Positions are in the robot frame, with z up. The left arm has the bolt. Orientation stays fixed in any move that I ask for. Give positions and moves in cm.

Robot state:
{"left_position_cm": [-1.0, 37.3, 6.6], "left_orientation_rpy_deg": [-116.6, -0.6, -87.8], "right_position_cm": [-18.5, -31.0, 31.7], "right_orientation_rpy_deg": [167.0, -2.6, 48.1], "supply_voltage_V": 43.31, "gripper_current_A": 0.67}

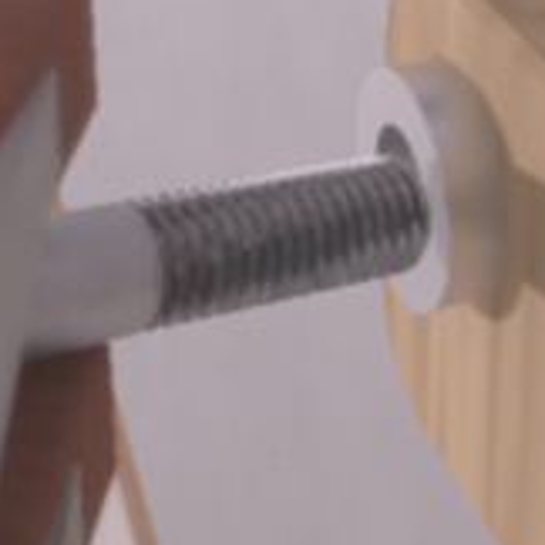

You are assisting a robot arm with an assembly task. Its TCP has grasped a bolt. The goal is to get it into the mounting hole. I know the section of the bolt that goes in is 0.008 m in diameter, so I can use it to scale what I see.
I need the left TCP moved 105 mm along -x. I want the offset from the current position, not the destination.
[-10.5, 0.0, 0.0]
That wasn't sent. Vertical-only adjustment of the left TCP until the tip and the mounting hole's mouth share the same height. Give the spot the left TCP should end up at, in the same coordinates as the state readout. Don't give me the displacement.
[-1.0, 37.3, 6.3]
